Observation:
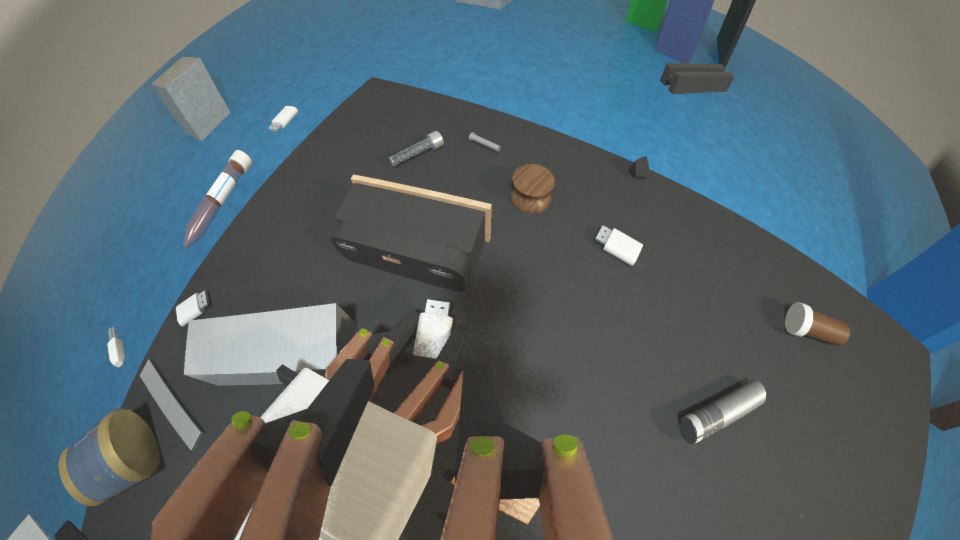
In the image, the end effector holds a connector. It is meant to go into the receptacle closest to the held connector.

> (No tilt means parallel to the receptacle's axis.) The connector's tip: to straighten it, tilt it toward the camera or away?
Away, by 6°.
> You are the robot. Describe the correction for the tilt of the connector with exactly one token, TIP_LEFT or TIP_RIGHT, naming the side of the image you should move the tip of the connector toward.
TIP_RIGHT
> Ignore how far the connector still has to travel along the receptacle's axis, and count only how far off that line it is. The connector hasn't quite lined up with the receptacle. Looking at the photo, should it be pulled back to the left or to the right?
It should be pulled back to the left.
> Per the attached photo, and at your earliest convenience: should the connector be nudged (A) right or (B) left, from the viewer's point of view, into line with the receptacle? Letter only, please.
B
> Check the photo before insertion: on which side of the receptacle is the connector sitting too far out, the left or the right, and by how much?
The right, 5.0 mm
